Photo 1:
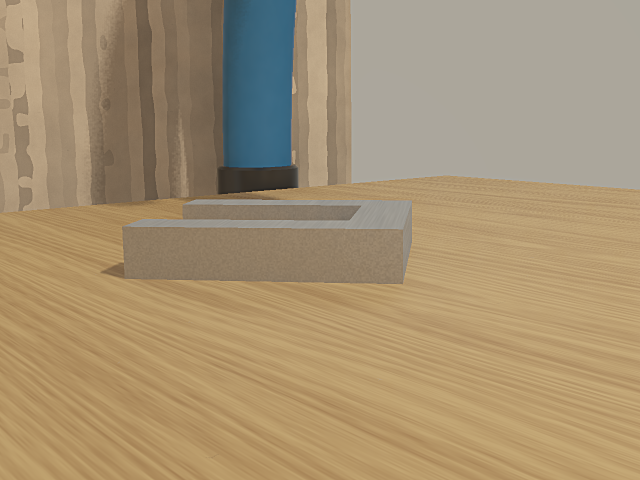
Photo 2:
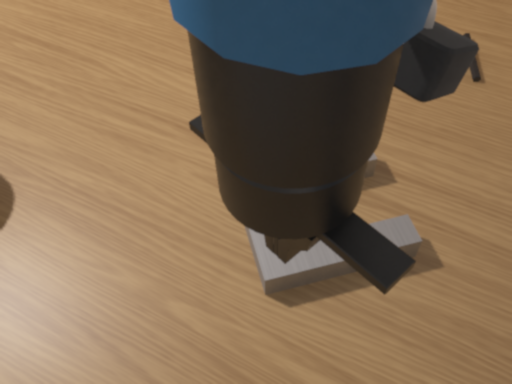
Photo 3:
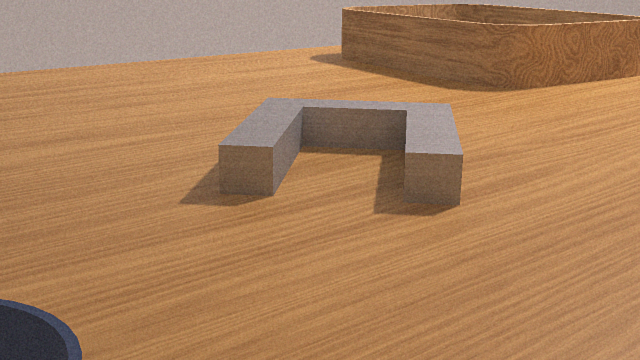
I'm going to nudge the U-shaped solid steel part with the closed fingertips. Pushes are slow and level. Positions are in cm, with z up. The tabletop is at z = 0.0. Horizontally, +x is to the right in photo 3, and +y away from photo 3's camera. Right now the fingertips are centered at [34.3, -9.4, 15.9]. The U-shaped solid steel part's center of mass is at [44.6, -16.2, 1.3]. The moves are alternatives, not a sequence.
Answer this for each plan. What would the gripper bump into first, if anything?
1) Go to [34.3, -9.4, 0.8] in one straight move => Nothing
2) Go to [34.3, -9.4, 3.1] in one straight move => Nothing
